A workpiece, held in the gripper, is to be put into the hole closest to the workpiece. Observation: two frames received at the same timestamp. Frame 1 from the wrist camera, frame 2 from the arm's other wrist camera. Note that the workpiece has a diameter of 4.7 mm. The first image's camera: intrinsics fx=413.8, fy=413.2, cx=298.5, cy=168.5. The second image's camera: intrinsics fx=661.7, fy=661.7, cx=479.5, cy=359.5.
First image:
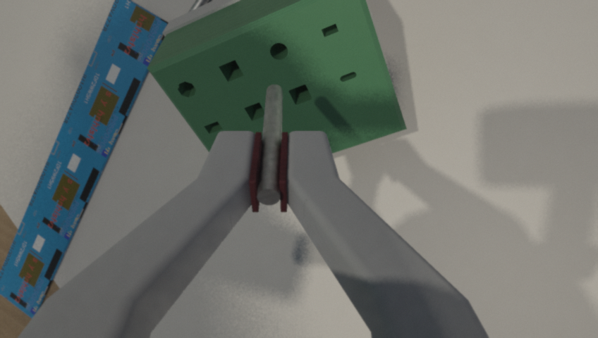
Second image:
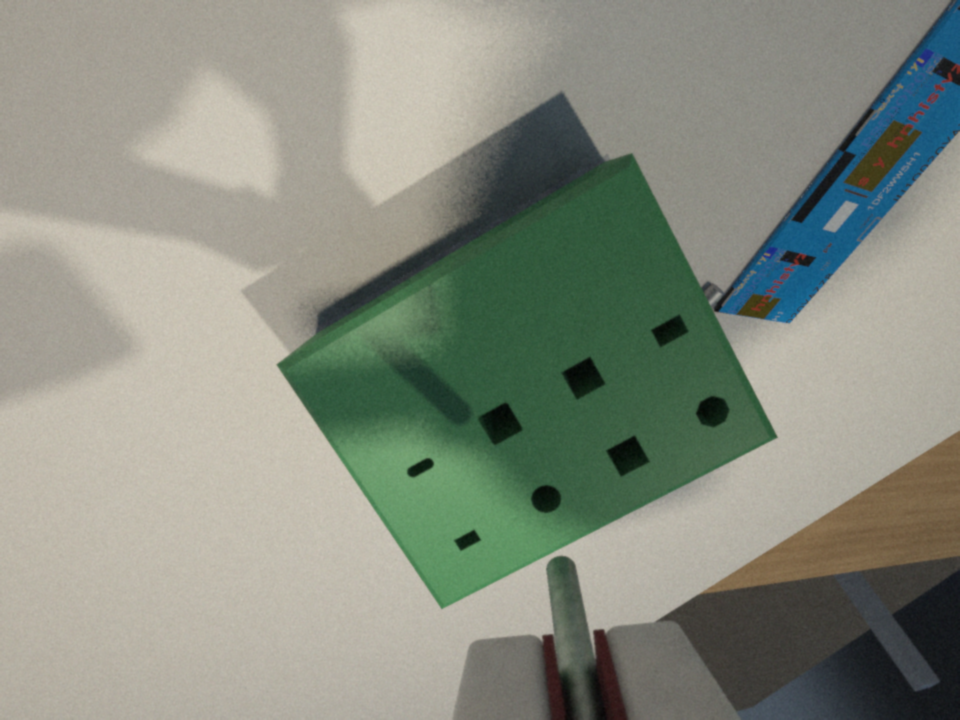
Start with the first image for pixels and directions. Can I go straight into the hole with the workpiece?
Yes. It's lined up and straight, so slide it straight in.
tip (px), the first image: (274, 91)
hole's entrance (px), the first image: (279, 51)
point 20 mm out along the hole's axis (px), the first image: (276, 82)
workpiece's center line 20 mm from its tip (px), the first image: (272, 134)
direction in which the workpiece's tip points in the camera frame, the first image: [-0.01, -0.66, 0.75]
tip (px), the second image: (561, 569)
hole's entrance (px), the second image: (546, 499)
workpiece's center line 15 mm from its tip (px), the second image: (571, 630)
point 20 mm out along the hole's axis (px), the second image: (555, 552)
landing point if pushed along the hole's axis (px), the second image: (548, 498)
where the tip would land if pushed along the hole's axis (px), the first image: (277, 51)
